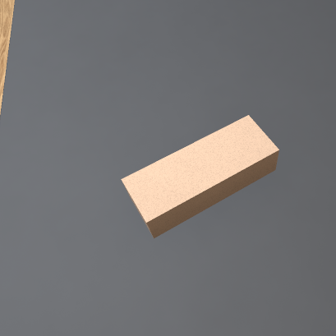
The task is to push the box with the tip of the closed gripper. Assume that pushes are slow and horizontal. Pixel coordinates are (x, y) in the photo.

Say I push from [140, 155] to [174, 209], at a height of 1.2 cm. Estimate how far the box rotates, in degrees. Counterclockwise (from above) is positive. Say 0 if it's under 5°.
39
